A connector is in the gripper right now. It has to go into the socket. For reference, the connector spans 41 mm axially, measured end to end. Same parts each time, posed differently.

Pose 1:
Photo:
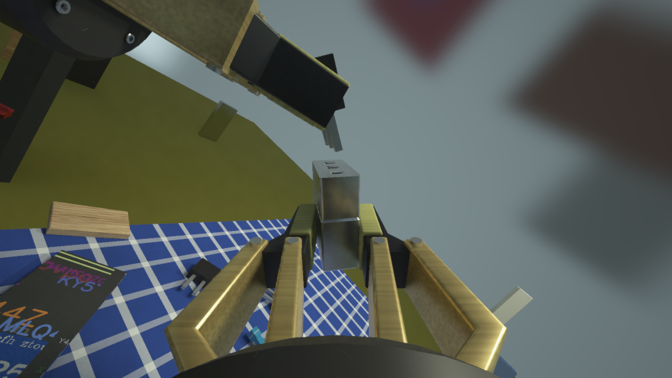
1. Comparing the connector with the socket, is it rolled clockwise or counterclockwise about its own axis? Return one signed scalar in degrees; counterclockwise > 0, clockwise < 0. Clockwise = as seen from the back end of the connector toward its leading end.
2.6

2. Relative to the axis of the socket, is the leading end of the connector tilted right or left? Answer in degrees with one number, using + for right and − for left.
13.8

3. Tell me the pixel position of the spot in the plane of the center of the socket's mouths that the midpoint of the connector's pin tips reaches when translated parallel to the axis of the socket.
x=333, y=163

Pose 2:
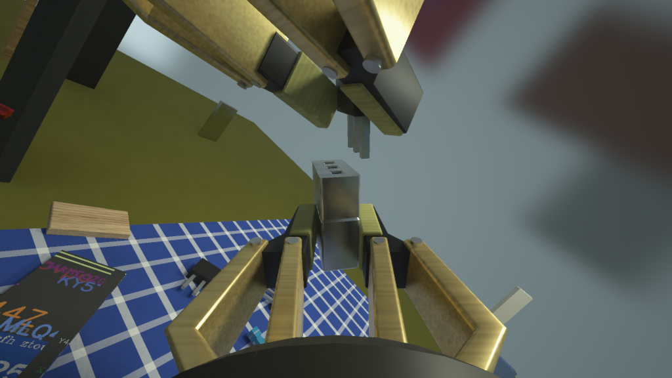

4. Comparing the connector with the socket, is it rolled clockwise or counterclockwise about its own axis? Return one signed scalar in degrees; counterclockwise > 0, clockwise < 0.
0.2

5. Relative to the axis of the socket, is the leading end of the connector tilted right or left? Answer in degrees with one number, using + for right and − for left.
1.4

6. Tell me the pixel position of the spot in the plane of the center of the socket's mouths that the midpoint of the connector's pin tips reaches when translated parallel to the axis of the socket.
x=357, y=167

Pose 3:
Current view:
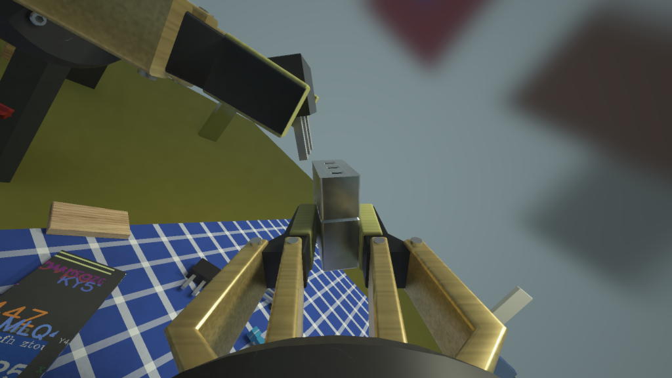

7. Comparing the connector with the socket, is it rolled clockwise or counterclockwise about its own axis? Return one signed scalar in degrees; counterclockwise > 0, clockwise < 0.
-10.0

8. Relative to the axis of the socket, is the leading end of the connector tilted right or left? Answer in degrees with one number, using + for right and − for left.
6.5

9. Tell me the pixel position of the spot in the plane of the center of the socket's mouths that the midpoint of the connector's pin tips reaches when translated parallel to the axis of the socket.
x=307, y=168

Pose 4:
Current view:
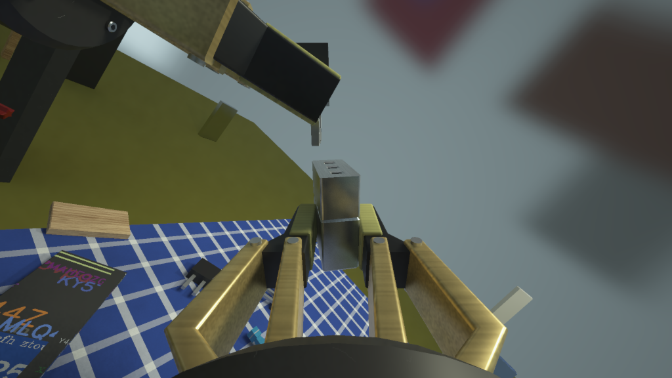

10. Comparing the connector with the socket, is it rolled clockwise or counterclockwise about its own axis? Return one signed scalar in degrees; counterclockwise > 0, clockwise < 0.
-8.8

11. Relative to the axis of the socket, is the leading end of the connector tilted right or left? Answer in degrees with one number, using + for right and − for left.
-0.3

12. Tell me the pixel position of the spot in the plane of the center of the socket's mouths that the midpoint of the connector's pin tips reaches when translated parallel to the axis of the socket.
x=317, y=165

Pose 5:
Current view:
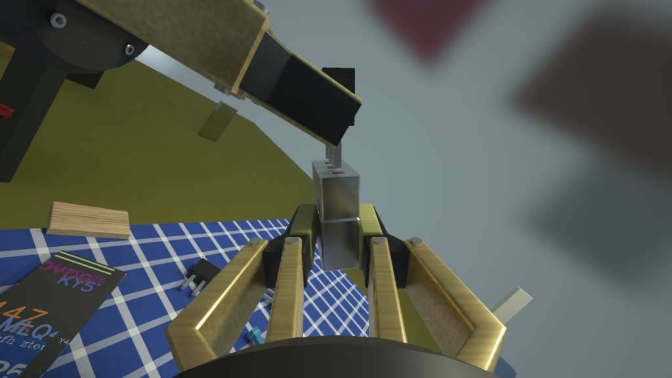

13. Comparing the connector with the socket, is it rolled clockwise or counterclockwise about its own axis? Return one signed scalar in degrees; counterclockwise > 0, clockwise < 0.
0.0

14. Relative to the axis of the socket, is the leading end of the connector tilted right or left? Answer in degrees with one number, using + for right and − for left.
0.0

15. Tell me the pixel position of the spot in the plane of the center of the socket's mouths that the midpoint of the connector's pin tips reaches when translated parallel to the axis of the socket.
x=332, y=167

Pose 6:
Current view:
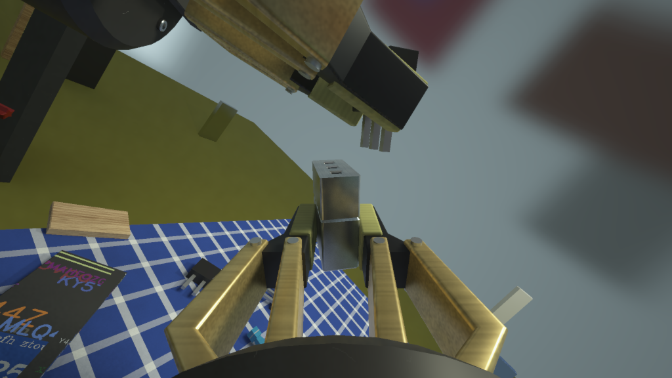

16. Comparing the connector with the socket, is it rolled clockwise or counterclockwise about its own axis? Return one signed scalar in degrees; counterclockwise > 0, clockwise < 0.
5.4

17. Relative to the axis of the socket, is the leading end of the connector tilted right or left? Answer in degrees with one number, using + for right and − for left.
-4.4

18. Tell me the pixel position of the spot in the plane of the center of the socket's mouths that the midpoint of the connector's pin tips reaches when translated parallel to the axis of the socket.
x=372, y=166
